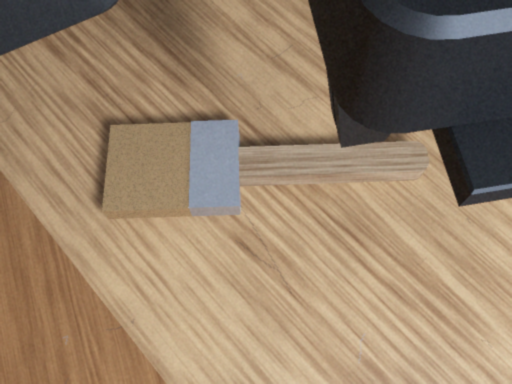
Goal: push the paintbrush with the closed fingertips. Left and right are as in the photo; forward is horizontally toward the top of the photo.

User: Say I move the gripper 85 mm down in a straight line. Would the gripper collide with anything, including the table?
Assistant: No
